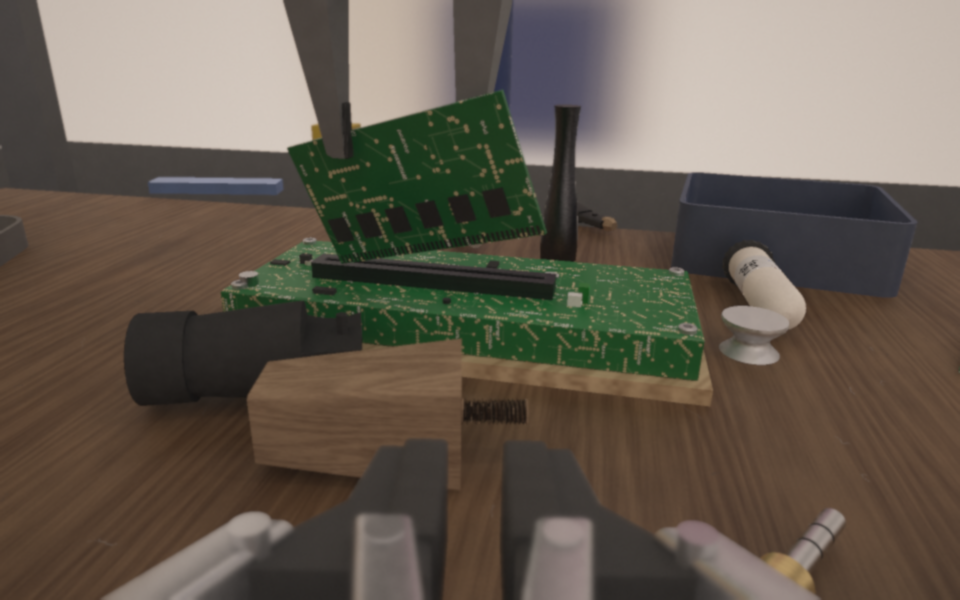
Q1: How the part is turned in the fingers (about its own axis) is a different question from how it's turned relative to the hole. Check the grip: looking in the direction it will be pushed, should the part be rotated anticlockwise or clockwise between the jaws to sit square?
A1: It should be rotated anticlockwise between the jaws.
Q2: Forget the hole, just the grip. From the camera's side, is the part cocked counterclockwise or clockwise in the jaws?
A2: clockwise
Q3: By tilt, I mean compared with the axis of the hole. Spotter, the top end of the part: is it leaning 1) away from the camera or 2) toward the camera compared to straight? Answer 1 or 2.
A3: 2
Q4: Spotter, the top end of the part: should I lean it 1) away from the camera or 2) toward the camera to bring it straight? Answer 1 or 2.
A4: 1
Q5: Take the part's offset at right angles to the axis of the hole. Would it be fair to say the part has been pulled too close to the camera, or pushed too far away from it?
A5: pulled
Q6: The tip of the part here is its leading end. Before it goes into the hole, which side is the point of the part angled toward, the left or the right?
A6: It's angled toward the right.
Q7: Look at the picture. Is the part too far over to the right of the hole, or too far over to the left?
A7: right
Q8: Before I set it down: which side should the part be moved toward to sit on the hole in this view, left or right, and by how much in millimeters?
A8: Left, 1.8 millimeters
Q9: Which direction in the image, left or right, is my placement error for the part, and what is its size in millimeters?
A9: Right, 1.8 mm
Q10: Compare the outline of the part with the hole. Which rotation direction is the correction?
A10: Counterclockwise
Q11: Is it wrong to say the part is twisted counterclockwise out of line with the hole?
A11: Yes
